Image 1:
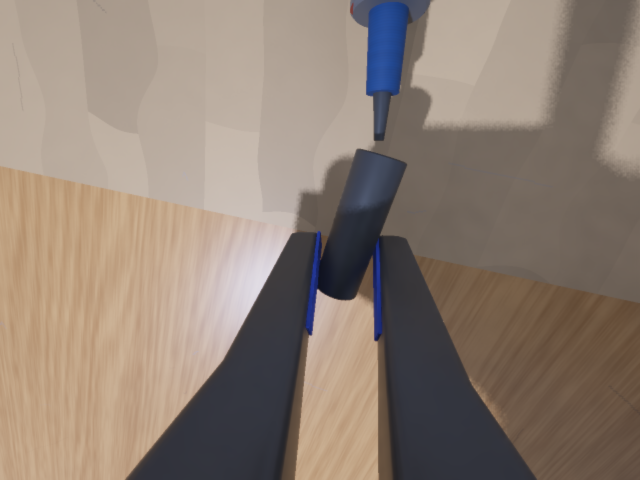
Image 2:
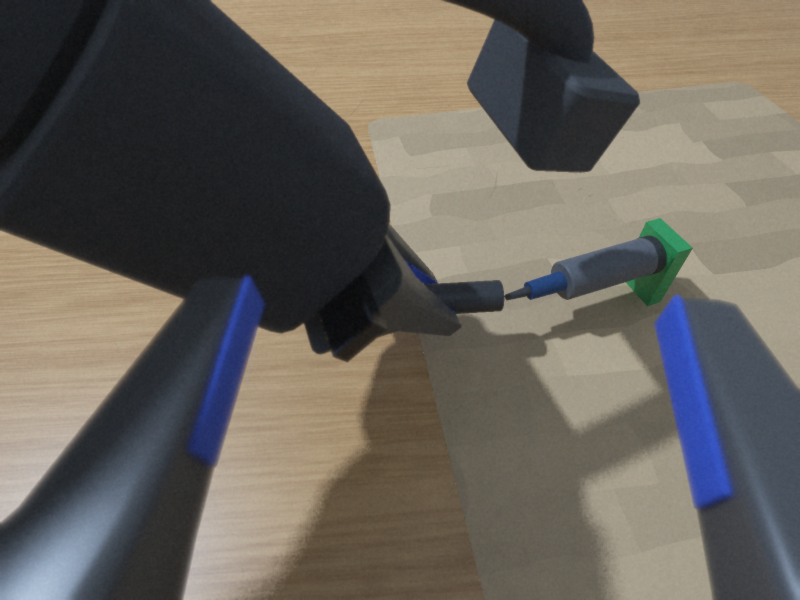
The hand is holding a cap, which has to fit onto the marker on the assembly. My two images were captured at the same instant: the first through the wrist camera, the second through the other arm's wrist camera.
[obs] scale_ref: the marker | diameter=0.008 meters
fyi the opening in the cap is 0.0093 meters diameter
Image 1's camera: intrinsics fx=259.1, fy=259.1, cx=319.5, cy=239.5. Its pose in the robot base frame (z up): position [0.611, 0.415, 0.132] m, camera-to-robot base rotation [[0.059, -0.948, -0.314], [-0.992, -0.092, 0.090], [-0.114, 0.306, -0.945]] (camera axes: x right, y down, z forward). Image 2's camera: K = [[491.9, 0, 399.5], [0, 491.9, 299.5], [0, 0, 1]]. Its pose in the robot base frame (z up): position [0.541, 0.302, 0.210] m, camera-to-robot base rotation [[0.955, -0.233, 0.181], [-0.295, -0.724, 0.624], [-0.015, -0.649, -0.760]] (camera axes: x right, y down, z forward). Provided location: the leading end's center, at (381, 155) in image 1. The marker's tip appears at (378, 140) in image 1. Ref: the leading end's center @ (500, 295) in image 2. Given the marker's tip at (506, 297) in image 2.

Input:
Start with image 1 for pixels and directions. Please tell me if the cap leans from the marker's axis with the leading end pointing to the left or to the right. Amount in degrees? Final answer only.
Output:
16° right

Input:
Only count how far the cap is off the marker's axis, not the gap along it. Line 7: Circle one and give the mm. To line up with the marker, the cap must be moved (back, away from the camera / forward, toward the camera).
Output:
Back, away from the camera, 3.1 mm

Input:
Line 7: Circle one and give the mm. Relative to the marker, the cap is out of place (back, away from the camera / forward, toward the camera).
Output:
Forward, toward the camera, 3.1 mm
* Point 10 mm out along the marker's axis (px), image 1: (375, 184)
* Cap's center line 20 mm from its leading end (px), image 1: (353, 236)
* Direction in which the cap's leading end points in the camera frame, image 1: [0.28, -0.91, -0.32]
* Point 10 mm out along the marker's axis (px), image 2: (482, 304)
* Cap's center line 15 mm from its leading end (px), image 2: (461, 297)
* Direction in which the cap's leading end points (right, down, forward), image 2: [1.00, -0.06, 0.04]
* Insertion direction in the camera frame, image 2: [0.94, -0.27, 0.21]
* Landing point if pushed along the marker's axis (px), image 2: (508, 293)
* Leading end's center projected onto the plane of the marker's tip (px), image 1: (383, 139)

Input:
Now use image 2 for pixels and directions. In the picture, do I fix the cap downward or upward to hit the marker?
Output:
Fix it downward in the picture.
